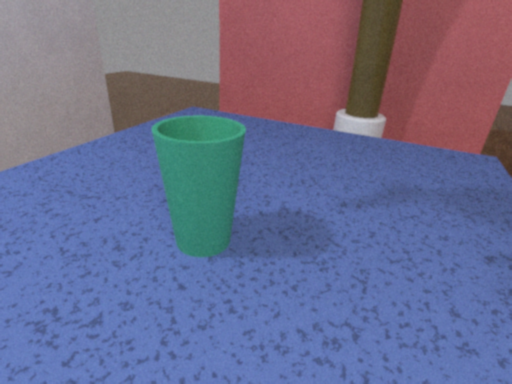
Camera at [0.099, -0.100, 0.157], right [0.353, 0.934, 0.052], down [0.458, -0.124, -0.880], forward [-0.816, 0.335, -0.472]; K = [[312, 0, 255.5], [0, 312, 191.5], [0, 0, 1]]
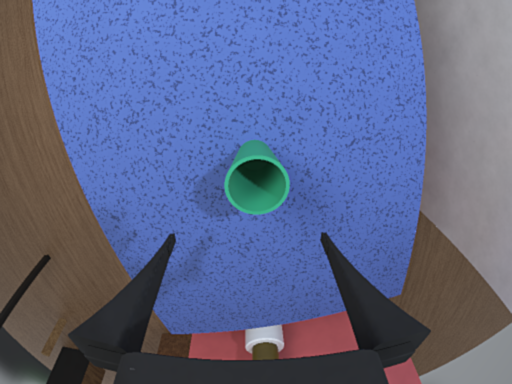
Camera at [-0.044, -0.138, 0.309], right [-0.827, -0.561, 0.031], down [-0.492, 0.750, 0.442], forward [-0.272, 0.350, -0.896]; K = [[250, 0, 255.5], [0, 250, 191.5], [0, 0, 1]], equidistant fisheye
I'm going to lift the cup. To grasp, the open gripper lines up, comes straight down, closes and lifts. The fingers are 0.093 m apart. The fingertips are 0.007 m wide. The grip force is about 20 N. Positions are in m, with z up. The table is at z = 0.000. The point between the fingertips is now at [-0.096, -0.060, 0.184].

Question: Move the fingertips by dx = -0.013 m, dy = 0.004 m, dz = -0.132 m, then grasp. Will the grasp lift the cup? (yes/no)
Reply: yes

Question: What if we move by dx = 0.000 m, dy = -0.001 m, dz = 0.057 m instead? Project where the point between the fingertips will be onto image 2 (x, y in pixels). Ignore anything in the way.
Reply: [250, 311]

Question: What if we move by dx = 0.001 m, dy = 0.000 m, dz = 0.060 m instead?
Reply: [247, 317]

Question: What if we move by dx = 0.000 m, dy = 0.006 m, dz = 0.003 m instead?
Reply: [242, 247]

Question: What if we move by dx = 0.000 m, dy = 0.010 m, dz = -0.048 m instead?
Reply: [241, 210]

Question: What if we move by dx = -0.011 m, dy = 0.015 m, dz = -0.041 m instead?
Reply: [249, 225]

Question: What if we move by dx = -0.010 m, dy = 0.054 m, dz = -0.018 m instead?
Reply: [222, 273]

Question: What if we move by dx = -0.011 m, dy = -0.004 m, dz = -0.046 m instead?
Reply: [262, 205]

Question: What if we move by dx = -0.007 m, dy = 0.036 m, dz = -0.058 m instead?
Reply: [232, 229]
